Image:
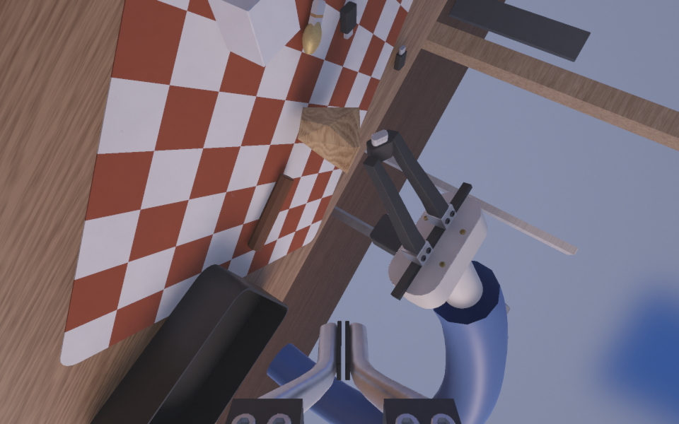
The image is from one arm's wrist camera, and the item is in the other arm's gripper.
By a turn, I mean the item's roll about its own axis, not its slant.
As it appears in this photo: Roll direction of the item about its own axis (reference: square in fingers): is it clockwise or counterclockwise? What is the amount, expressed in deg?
clockwise, 30°
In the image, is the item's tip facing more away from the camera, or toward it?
toward
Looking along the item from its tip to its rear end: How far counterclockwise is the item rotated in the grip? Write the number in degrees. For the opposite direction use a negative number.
-30
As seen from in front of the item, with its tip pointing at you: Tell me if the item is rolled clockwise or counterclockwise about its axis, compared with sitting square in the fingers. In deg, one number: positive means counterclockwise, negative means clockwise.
-30
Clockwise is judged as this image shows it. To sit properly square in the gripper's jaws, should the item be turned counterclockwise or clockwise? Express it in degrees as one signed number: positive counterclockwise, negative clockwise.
+30
